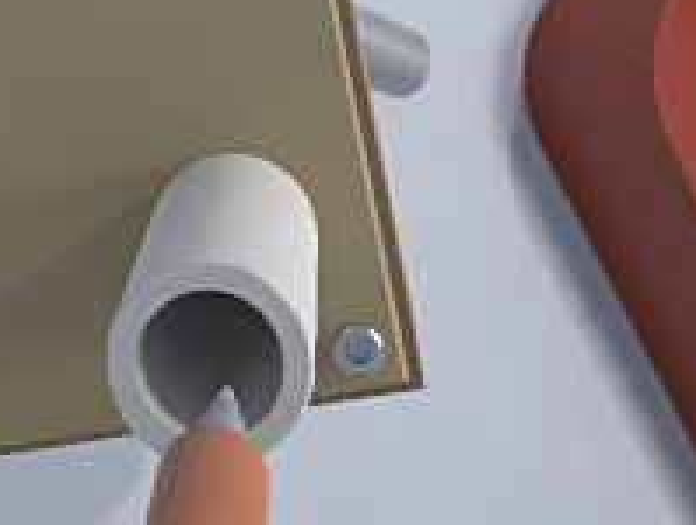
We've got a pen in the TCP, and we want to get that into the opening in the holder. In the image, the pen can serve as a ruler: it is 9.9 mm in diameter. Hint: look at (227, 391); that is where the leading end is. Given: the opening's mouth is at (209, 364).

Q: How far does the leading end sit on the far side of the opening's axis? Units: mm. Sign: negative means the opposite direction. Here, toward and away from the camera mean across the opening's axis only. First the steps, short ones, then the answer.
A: Leading end at (227, 391), opening at (209, 364)
Gap along the axis ≈ 3.2 mm
Pushed straight in, it lands at (229, 379)
Its miss has a component of 10.7 px farther from the camera
Scale that way ≈ 9.96 px/mm
Offset = 10.7 / 9.96 = 1.1 mm
Final answer: +1.1
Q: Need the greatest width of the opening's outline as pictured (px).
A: 153 px
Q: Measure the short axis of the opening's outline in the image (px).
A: 146 px
